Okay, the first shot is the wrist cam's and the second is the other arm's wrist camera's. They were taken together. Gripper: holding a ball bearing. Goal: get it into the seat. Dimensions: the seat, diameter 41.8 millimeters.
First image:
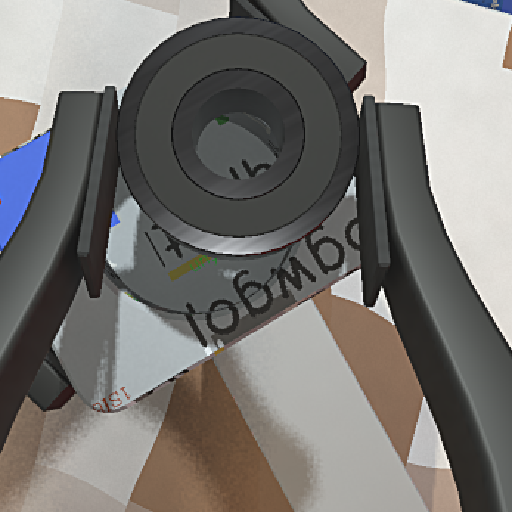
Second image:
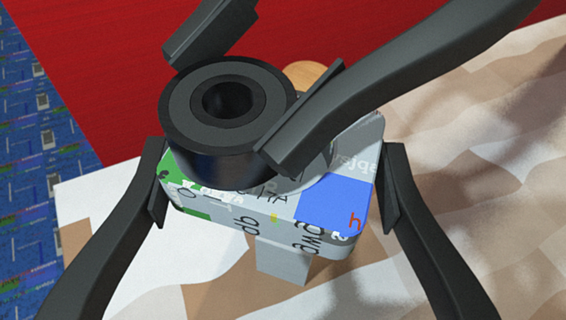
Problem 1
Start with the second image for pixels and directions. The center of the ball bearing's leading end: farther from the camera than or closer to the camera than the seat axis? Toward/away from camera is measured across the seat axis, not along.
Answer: farther
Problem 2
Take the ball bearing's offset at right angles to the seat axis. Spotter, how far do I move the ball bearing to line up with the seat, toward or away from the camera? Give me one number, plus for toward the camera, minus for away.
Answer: +1.5 mm
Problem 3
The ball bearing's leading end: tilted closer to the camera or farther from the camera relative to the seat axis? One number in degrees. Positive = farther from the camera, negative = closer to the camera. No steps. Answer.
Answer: 0
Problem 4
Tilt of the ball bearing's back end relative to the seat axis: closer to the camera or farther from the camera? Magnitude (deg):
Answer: 0°
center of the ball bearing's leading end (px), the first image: (237, 152)
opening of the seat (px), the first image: (191, 202)
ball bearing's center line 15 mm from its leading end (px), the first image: (238, 136)
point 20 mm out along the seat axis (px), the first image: (184, 188)
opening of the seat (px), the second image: (272, 140)
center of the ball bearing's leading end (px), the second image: (233, 138)
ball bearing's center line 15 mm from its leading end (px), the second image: (229, 107)
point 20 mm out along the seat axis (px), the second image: (272, 98)
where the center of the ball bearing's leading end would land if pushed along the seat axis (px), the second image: (234, 140)
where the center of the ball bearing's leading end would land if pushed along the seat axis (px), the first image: (237, 153)
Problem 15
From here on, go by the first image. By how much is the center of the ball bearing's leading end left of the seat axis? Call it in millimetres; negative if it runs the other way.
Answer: -8.7
